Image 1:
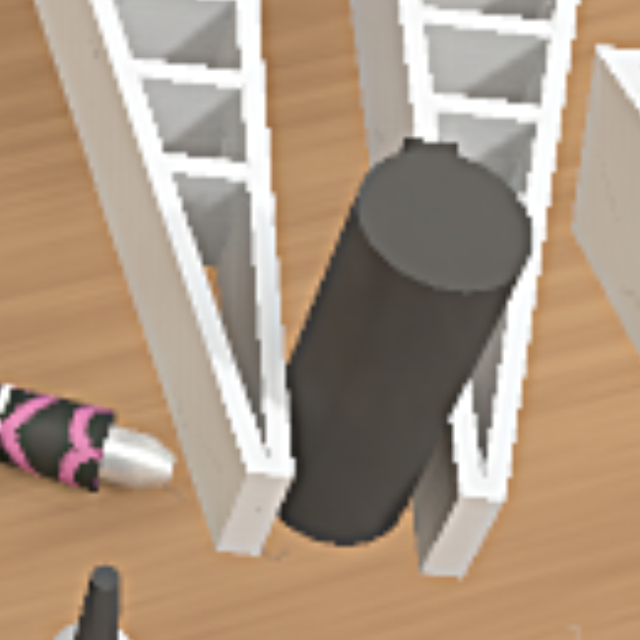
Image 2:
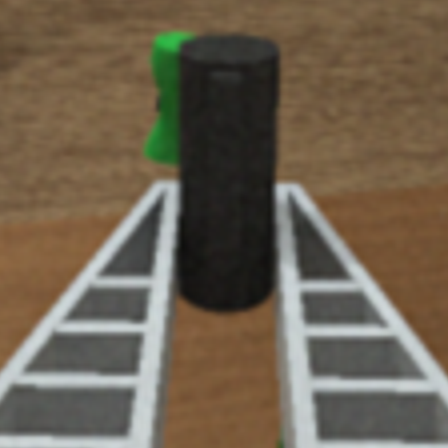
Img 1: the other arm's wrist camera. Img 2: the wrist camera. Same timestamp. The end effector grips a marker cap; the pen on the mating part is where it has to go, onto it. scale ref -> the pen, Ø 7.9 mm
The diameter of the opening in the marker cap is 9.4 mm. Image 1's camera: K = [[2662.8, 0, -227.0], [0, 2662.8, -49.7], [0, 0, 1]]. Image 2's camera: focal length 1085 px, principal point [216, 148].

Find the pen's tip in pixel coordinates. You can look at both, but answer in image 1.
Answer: [105, 577]

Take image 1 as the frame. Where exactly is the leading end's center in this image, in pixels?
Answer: [328, 478]

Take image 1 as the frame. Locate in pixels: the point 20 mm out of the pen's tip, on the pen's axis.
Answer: [130, 416]

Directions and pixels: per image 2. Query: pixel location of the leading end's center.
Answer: [225, 290]

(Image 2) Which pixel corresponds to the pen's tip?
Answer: [350, 267]

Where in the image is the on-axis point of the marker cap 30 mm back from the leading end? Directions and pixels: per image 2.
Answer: [228, 79]

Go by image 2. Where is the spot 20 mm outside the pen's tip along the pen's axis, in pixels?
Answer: [373, 144]

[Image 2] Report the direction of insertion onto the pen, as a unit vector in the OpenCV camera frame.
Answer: [-0.10, 0.89, 0.44]

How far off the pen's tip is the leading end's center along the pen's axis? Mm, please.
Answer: 0.8 mm

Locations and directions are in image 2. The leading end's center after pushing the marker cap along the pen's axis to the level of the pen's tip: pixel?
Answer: [224, 295]

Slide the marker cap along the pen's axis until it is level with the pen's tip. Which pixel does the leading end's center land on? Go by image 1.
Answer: [327, 484]

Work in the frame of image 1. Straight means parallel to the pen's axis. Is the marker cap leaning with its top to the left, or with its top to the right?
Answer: Top to the right

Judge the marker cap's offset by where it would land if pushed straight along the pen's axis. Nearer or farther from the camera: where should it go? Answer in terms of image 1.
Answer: nearer

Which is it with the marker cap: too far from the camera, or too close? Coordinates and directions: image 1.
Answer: Too far from the camera, 14.0 mm.

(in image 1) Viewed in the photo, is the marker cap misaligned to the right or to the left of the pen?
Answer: Right

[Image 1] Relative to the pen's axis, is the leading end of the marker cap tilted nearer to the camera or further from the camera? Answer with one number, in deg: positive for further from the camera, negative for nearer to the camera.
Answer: 3

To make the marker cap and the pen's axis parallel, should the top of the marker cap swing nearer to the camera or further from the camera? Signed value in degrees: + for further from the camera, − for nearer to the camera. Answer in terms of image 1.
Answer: 3

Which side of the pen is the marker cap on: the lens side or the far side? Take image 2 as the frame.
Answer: the lens side

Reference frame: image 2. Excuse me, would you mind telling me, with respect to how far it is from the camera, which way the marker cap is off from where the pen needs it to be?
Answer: Too near the camera

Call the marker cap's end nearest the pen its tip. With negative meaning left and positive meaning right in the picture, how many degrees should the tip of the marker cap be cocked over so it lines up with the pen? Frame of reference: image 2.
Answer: -6°

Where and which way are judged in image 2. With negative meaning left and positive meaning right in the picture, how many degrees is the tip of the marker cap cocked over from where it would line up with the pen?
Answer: 6°
